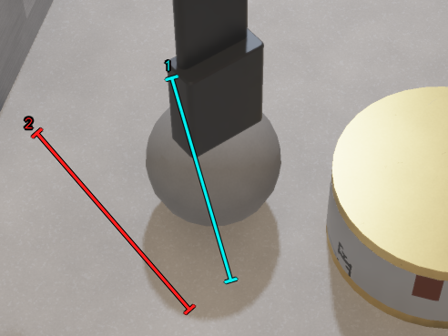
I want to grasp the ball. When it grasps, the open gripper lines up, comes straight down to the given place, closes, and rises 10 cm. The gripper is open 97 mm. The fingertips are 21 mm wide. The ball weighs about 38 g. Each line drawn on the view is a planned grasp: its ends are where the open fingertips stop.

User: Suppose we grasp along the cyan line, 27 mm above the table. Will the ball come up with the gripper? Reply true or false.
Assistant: true
